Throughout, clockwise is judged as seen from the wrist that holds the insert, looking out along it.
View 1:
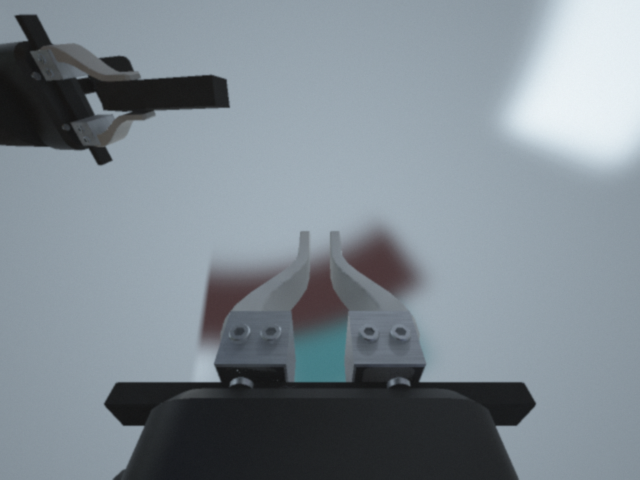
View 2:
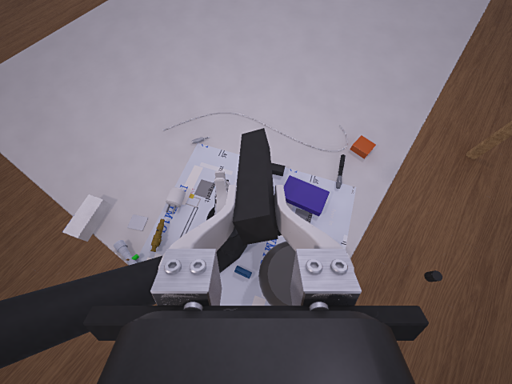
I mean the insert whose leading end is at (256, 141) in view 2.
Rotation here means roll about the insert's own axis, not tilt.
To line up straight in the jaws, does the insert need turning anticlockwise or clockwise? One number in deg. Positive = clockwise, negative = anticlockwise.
16
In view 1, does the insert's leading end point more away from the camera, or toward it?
Toward
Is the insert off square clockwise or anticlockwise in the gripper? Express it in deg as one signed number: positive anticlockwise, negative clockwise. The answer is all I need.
16
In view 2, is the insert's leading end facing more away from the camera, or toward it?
Away
